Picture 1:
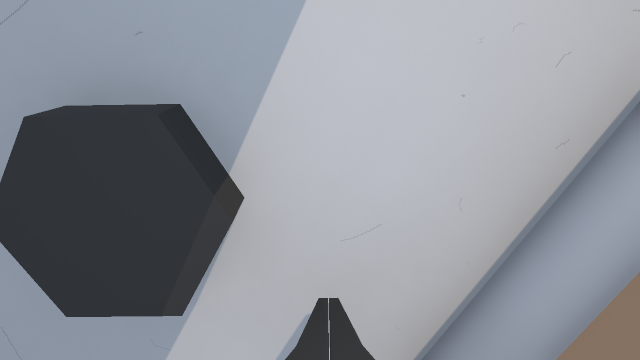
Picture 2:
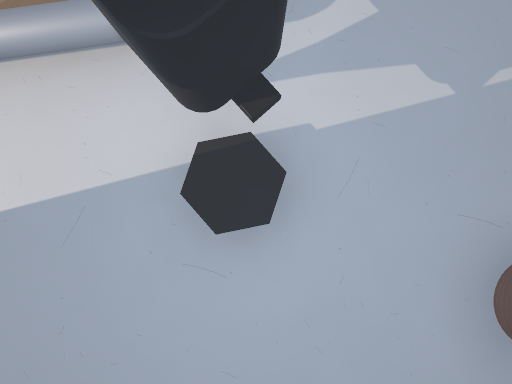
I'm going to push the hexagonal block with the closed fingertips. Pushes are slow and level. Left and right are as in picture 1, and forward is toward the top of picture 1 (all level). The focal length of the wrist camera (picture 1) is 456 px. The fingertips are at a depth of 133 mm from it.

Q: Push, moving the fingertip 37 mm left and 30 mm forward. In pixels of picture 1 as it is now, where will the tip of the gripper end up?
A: [192, 206]

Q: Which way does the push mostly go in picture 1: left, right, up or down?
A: left

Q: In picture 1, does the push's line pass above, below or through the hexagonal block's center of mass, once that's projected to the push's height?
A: Above it

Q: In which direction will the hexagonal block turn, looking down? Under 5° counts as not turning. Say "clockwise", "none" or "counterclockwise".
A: counterclockwise

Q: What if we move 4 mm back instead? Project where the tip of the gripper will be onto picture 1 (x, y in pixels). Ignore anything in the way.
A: [328, 314]
